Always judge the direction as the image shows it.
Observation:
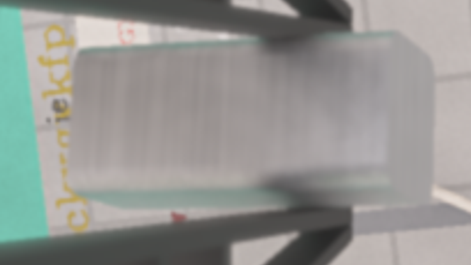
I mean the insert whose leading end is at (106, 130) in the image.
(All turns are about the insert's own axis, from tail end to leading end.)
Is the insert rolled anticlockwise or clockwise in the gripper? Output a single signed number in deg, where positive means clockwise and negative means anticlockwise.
11
